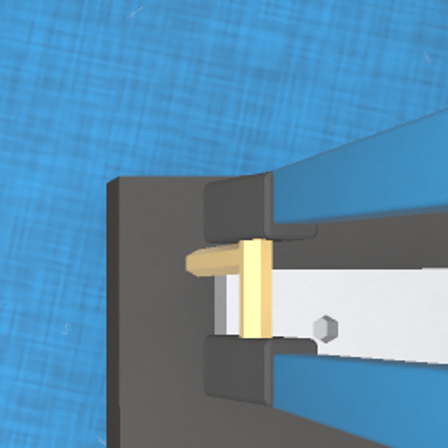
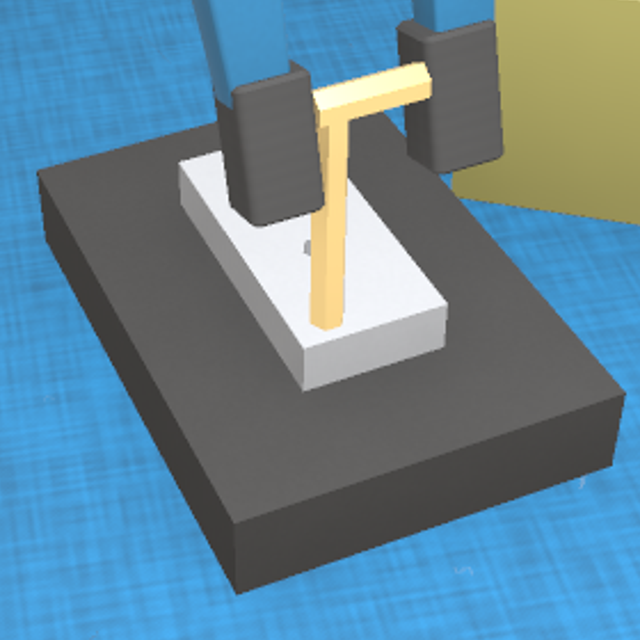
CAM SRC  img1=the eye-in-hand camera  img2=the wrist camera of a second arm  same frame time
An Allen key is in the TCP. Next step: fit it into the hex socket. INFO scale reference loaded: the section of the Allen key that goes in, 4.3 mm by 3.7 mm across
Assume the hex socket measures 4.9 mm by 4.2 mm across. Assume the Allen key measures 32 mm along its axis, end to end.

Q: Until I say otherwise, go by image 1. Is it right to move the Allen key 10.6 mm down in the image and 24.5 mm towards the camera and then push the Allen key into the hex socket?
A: Not yet. That move goes the wrong way. Move the Allen key 10.6 mm down in the image and 24.5 mm away from the camera. Then slide it straight in.
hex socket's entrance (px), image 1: (325, 329)
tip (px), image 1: (197, 263)
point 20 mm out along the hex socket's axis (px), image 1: (374, 333)
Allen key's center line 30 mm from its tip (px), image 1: (255, 256)
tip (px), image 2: (326, 320)
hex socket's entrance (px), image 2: (320, 247)
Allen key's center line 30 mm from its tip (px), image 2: (331, 106)
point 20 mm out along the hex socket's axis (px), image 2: (322, 124)
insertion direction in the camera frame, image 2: [0.05, 0.74, 0.67]
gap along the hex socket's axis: 11.4 mm
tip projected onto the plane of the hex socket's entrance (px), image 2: (325, 390)
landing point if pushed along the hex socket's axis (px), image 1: (180, 265)
